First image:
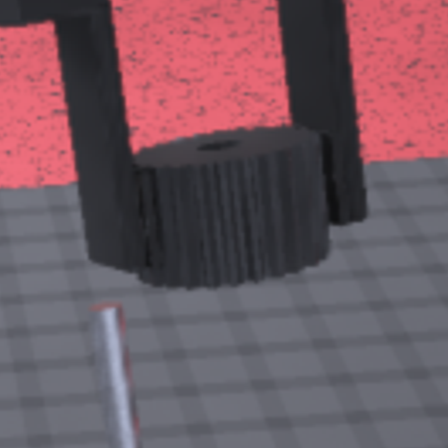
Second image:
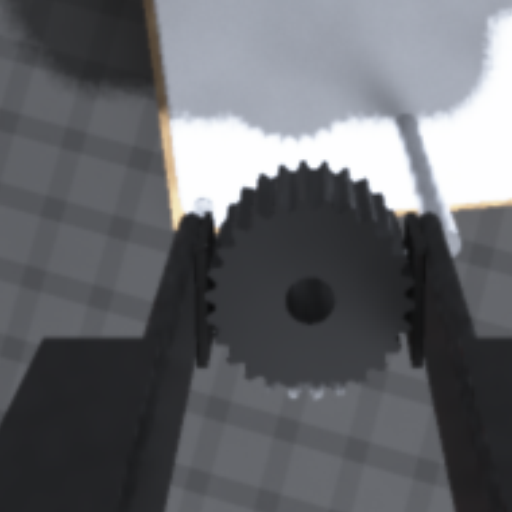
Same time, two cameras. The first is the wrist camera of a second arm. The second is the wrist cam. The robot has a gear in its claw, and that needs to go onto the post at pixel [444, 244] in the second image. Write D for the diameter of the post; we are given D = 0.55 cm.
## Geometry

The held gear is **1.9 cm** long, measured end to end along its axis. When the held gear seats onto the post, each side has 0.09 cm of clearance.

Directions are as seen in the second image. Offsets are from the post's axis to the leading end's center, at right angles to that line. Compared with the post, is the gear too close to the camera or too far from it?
Too close
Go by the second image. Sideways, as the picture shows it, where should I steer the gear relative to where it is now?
Further right
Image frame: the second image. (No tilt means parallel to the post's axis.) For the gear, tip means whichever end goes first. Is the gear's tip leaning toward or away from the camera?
It's leaning away from the camera.
